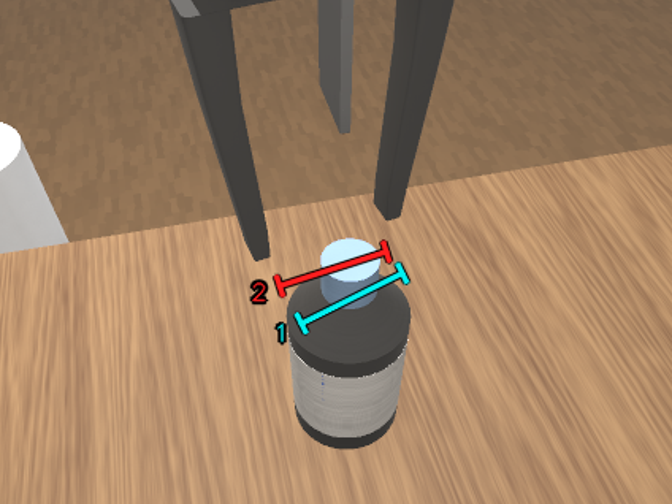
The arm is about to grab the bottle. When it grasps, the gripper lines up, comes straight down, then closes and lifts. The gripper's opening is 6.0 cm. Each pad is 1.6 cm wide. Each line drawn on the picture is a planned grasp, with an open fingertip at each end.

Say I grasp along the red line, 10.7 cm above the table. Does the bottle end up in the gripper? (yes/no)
no
